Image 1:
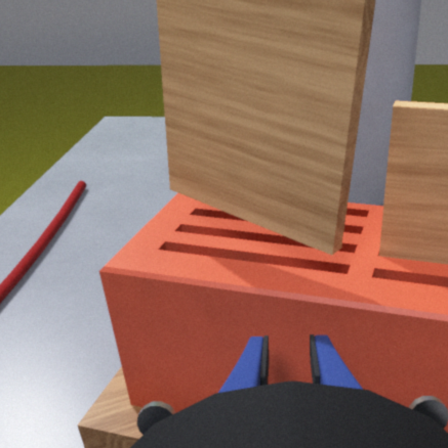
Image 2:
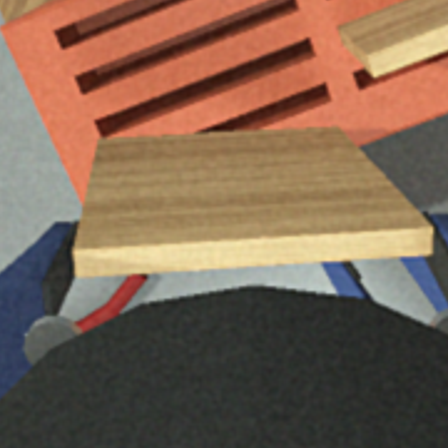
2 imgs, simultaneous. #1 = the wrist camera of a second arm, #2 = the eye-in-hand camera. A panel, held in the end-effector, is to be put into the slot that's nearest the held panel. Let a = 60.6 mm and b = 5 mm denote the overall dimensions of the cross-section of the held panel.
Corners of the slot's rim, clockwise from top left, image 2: (112, 163), (326, 81), (333, 101), (120, 181)
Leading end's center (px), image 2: (219, 141)
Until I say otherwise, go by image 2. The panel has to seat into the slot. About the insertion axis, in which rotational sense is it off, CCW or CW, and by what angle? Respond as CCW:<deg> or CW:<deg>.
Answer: CW:19.5
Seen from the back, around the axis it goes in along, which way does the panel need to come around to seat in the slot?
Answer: Counterclockwise
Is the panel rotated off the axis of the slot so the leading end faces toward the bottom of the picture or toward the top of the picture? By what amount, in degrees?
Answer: Down, 0.6 degrees
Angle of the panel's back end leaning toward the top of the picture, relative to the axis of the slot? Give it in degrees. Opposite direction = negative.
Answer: +0.6
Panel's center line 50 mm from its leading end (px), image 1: (254, 37)
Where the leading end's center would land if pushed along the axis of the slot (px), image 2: (219, 128)
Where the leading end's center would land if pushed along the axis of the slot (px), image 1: (252, 254)
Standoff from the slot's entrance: 13.0 mm
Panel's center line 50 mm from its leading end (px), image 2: (240, 204)
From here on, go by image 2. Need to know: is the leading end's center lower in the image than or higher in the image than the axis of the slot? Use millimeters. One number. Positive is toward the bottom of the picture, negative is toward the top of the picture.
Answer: -1.0
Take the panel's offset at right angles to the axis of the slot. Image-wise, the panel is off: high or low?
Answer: High
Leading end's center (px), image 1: (249, 217)
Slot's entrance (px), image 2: (221, 132)
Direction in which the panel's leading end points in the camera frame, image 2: [-0.10, -0.28, 0.95]
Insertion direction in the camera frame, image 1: [0.02, 0.81, 0.58]
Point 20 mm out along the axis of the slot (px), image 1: (248, 197)
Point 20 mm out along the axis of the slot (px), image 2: (222, 152)
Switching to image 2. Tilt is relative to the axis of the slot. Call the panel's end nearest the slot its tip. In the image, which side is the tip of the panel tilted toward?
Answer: Left
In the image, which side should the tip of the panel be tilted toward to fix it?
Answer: Right
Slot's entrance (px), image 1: (251, 256)
